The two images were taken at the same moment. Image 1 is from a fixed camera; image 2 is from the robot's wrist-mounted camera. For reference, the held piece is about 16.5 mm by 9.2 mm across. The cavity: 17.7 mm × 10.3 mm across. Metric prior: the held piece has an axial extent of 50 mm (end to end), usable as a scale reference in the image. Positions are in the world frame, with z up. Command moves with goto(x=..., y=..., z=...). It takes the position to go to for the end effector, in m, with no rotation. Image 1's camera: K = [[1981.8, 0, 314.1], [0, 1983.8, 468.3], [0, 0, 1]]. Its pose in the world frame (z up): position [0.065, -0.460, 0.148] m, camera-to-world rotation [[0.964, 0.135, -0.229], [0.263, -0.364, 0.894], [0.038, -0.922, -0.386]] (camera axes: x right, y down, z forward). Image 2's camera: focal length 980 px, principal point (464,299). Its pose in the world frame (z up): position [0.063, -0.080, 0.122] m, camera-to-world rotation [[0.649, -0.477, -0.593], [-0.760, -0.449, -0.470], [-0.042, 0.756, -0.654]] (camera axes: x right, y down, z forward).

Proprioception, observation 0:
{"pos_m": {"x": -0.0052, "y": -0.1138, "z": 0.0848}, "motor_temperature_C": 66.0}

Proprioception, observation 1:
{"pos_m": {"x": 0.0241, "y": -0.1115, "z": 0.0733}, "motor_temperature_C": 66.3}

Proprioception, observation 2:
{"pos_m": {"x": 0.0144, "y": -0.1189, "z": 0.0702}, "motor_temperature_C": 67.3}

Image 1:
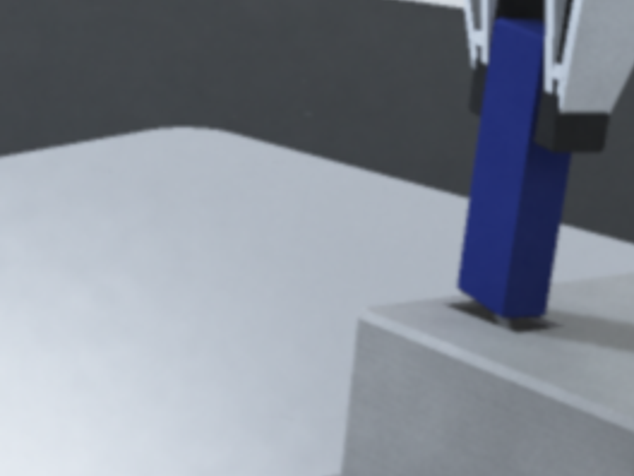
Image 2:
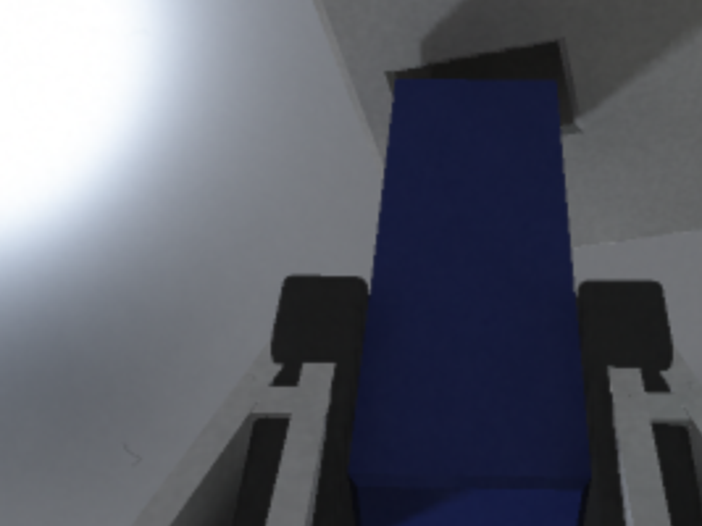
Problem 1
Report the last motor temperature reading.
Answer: 67.3 C
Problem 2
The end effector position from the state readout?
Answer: {"x": 0.0144, "y": -0.1189, "z": 0.0702}
